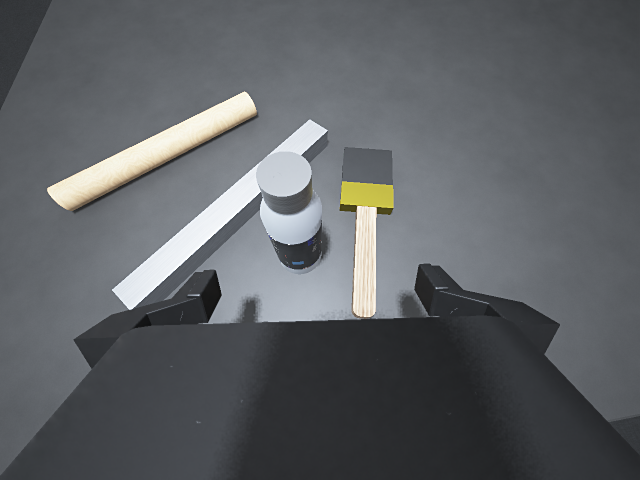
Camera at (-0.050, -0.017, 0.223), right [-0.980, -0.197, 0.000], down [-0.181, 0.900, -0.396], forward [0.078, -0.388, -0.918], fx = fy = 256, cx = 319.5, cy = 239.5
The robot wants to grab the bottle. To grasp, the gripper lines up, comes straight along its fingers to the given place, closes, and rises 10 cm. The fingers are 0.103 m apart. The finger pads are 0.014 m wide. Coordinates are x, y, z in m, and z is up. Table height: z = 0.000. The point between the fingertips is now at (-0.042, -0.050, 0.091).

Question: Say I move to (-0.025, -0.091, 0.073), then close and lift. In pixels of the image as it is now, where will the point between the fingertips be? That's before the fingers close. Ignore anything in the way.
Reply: (305, 223)

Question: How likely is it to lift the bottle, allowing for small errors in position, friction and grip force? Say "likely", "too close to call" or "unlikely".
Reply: likely

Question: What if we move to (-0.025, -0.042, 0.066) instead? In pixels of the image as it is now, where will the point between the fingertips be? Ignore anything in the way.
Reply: (288, 298)

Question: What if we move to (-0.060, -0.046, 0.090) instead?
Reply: (351, 294)

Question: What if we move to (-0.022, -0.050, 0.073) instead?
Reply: (284, 280)

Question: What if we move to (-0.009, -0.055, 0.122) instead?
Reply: (244, 237)
